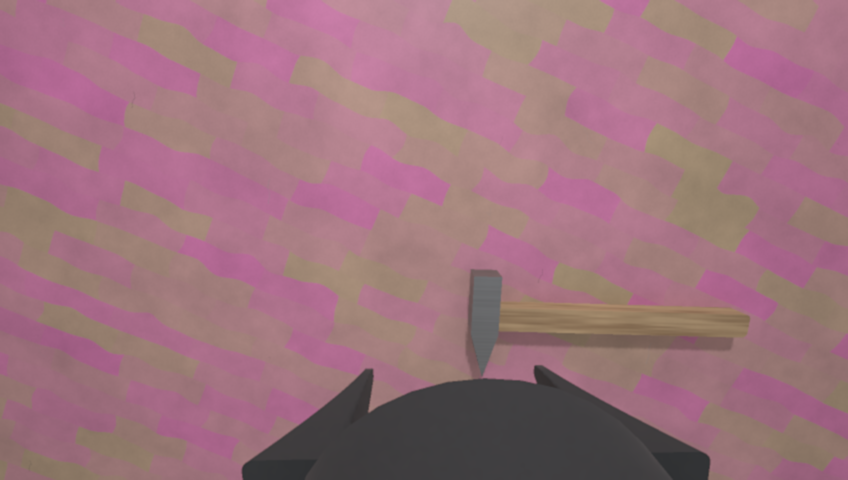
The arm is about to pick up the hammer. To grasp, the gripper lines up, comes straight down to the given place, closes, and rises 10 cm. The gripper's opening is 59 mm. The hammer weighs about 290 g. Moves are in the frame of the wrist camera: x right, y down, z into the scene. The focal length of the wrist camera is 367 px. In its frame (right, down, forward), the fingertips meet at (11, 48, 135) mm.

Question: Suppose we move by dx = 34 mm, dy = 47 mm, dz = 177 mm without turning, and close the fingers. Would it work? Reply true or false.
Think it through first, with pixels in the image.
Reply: Open fingertips: (441, 353) and (511, 352)
Their height above the table: 8 mm
Way in: clear.
The fingers overlap it by 14 mm from their tips.
Width at the pads: 11 mm
Once gripped, the pads press on it about 15° from head-on.
Weight: about 290 g
Center of mass: (502, 314), 39 mm horizontally from the middle of where it's gripped
The pads can hold that.
Answer: true

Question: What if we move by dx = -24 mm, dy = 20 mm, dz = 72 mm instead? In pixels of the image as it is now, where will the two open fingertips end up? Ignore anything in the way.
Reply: (348, 362) and (452, 360)

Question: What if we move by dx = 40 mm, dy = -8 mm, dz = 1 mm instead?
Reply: (481, 350) and (640, 347)

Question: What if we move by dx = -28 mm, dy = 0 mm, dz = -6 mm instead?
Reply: (291, 379) and (458, 375)

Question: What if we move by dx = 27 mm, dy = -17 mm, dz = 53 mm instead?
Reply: (440, 303) and (555, 301)
